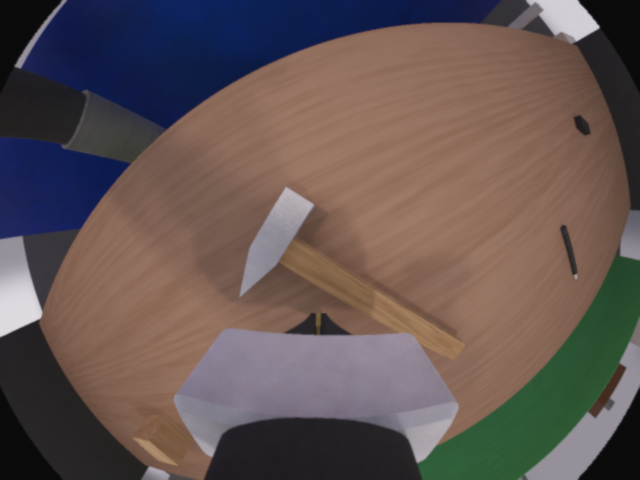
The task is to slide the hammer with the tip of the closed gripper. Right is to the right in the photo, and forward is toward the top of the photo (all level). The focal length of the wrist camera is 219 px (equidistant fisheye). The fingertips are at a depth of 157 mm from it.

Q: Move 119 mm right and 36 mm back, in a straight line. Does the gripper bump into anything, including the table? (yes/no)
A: yes

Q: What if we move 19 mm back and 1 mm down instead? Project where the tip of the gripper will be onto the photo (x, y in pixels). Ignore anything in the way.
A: [318, 340]
